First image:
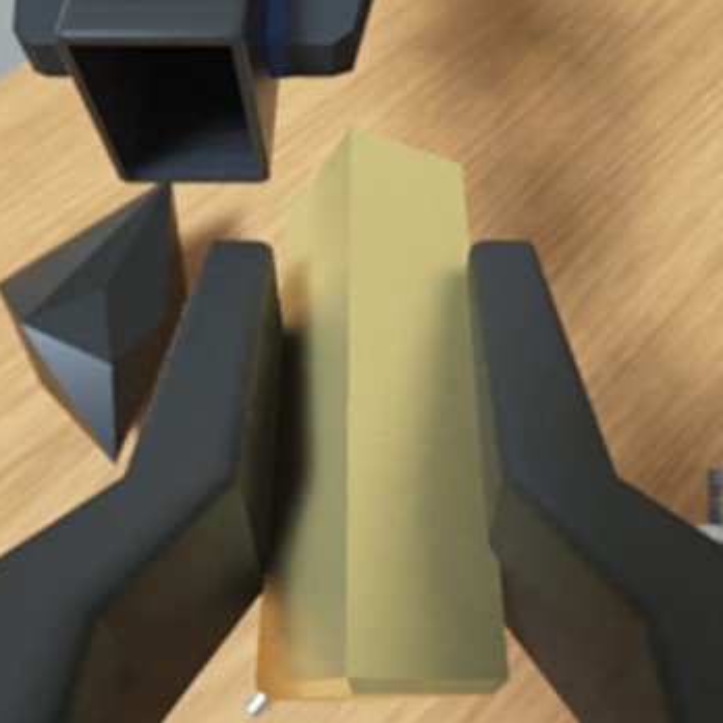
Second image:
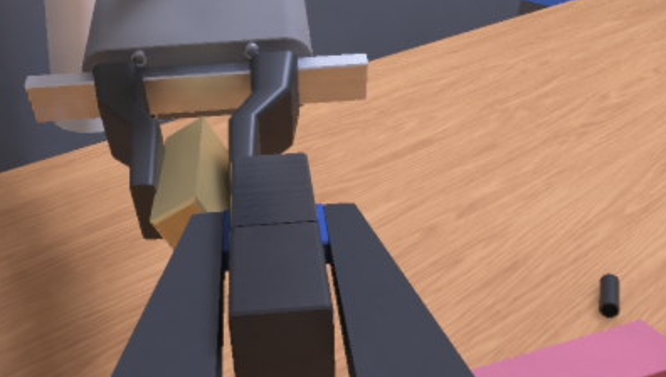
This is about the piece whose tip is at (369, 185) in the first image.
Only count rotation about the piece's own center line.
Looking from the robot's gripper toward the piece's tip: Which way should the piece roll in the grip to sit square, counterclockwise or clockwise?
Counterclockwise
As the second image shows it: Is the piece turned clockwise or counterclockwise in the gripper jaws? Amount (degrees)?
Counterclockwise, 27.7°
